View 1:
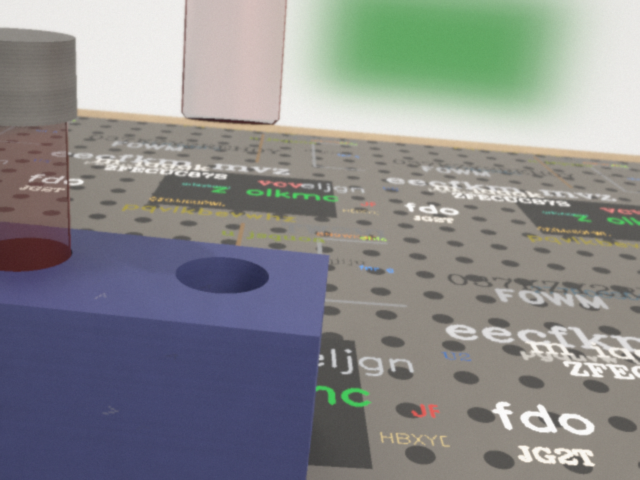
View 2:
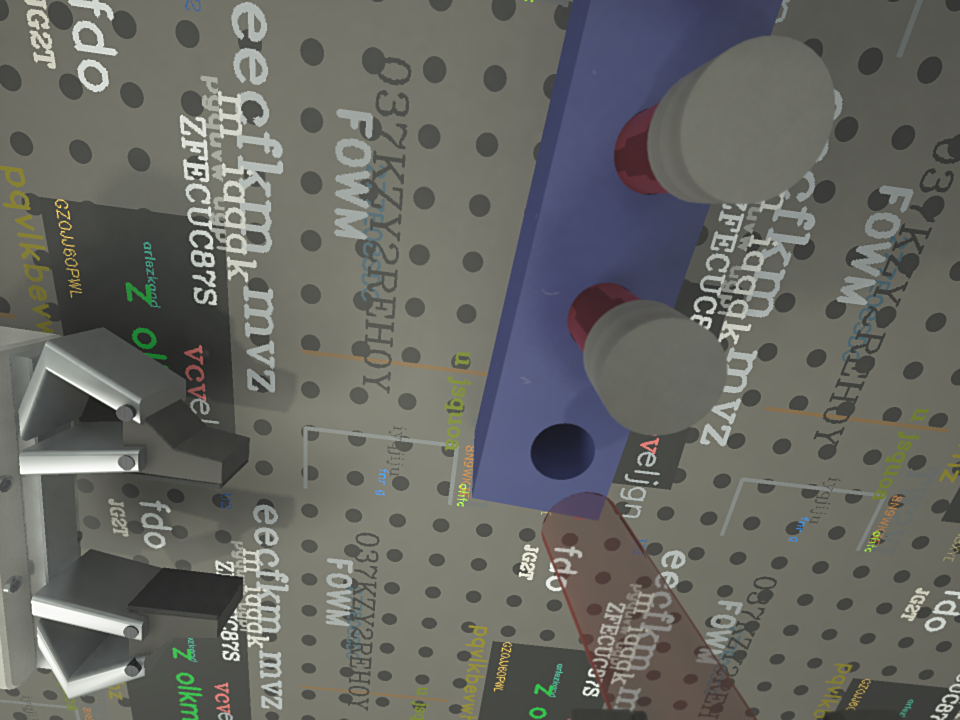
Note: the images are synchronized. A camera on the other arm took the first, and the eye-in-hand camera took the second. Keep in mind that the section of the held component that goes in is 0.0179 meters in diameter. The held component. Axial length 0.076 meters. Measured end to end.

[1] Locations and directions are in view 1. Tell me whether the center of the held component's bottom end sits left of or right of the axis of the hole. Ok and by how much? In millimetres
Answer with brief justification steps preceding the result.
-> Tip at (230, 121), hole at (222, 274)
Gap along the axis ≈ 30.7 mm
Pushed straight in, it lands at (222, 276)
Its miss has a component of 0.4 px right
Scale that way ≈ 5.14 px/mm
Offset = 0.4 / 5.14 = 0.1 mm
Final answer: right, 0.1 mm

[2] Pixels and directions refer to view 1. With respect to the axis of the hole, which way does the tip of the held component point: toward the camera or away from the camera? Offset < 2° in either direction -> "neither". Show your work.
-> Tip at (230, 121)
10 mm back along its center line: (233, 64)
If it were straight, that would be at (233, 65)
The difference has a component of 1.1 px away from the camera
At about 0.74 px/mm, that's 1.1 / 0.74 = 1.5 mm
Its back end leans asin(1.5 / 10) = 9° that way, so its tip points toward the camera
Final answer: toward

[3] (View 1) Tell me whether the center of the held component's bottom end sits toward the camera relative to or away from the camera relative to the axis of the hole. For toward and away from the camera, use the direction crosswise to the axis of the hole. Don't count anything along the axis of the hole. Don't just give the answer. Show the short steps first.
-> View 1: tip at (230, 121), hole at (222, 274)
View 2: tip at (579, 523), hole at (562, 452)
Let g be the gap along the axis, d the offset away from view 1's camera, and s the offset to the right in view 1
s ≈ 0.1 mm
In view 1 it looks 27.8 mm out along the axis: 0.92 g + 0.39 d = 27.8
In view 2 it looks -1.1 mm across the axis (right is positive): 0.93 d - 0.36 s = -1.1
Solving: g = 30.7 mm, d = -1.1 mm
Final answer: toward
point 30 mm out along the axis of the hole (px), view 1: (229, 123)
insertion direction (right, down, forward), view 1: [-0.09, 0.94, 0.34]
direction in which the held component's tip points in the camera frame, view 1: [-0.07, 0.98, 0.20]
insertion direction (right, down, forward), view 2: [0.01, -0.34, 0.94]
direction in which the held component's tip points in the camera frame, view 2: [-0.14, -0.34, 0.93]
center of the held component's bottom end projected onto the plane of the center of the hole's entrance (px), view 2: (558, 452)
